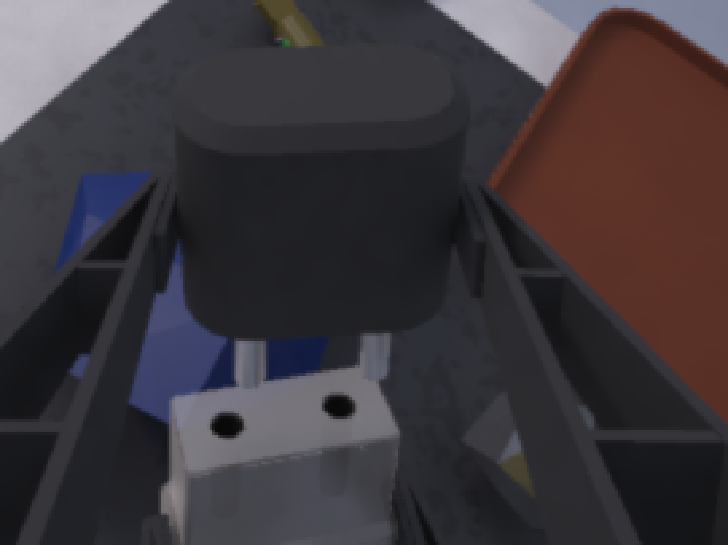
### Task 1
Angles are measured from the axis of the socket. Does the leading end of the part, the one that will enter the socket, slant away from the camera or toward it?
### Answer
away
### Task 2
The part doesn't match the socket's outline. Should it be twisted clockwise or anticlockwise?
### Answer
anticlockwise
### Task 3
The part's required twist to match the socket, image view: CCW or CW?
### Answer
CCW
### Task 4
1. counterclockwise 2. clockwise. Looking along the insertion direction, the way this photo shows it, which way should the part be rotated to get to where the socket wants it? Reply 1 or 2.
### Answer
1
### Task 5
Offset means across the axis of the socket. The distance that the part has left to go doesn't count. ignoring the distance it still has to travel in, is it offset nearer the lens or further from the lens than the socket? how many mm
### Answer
nearer the lens, 6.3 mm
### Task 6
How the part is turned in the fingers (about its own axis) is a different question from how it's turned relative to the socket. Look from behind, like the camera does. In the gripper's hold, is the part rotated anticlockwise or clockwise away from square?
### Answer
It's rotated anticlockwise by 5 degrees.
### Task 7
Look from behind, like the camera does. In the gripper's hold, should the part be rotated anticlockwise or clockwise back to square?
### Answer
It should be rotated clockwise by 5 degrees.
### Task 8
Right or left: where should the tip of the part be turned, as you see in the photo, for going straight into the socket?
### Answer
left
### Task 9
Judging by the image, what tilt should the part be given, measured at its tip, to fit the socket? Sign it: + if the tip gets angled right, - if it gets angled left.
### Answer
-2°
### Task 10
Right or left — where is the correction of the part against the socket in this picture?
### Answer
Left
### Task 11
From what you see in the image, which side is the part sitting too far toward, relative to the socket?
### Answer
The right
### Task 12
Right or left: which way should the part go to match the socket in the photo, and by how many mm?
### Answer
Left, 3.9 mm
